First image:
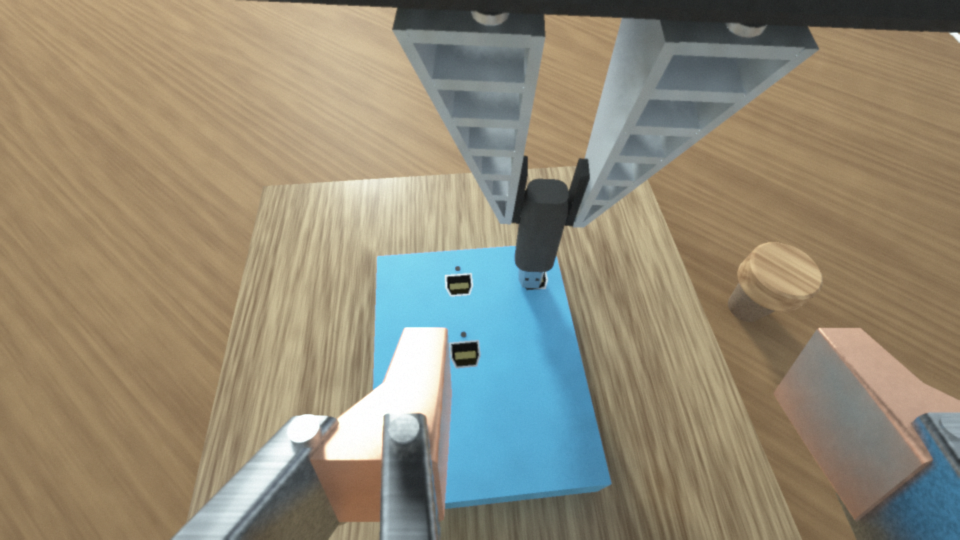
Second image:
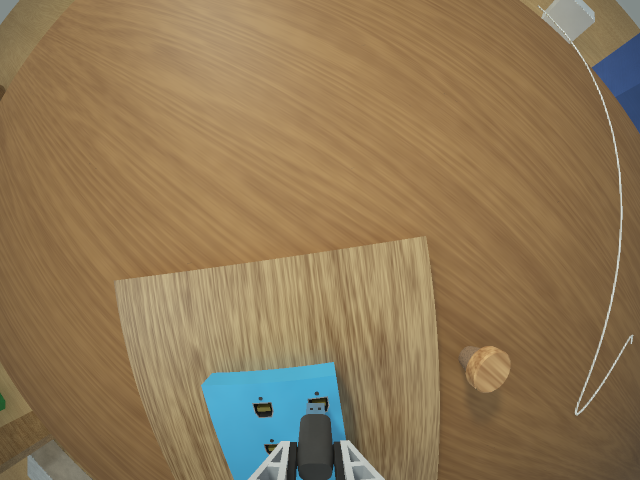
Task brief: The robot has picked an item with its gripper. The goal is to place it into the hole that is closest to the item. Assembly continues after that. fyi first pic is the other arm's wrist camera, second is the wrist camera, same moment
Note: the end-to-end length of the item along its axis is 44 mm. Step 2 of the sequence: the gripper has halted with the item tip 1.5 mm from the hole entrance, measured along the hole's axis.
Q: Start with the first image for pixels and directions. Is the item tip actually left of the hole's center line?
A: yes
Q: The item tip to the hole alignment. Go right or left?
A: right
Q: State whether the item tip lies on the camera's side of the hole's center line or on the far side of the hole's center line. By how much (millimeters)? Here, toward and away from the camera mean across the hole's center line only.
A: camera's side, 1.5 mm
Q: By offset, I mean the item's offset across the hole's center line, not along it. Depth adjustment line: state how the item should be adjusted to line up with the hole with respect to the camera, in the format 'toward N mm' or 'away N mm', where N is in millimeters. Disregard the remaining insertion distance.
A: away 1.5 mm
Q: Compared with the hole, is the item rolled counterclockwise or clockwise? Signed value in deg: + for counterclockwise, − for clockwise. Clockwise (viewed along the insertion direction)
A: -8
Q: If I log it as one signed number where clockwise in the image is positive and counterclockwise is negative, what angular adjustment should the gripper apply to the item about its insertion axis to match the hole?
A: -8°
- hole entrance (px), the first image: [534, 278]
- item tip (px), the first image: [530, 279]
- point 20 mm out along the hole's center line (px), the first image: [541, 244]
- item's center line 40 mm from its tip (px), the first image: [545, 200]
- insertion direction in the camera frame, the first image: [-0.01, 0.55, 0.84]
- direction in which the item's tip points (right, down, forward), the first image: [-0.01, 0.55, 0.84]
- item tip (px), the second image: [315, 409]
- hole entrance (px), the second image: [319, 405]
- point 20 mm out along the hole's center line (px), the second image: [319, 429]
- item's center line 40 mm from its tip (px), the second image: [315, 465]
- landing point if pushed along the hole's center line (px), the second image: [315, 407]
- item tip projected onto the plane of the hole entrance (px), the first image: [529, 281]
